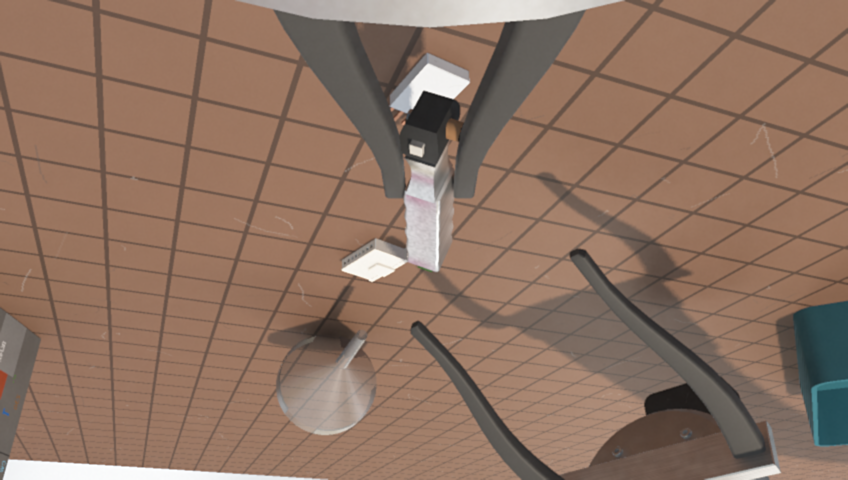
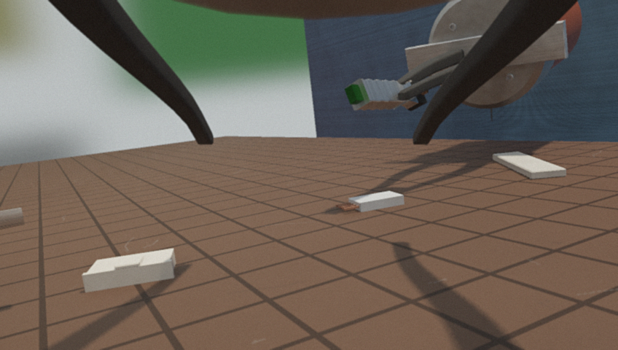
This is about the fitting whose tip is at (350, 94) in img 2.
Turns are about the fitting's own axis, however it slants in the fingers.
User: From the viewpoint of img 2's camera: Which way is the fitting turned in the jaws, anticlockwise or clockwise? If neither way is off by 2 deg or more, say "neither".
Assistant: Anticlockwise
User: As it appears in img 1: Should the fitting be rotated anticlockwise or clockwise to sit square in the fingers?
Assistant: Anticlockwise
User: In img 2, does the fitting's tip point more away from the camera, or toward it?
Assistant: Toward
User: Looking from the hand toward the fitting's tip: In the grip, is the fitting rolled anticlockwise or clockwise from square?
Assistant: Clockwise
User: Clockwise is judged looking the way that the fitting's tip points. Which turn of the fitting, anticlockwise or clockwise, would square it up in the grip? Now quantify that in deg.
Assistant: Anticlockwise, 22 deg
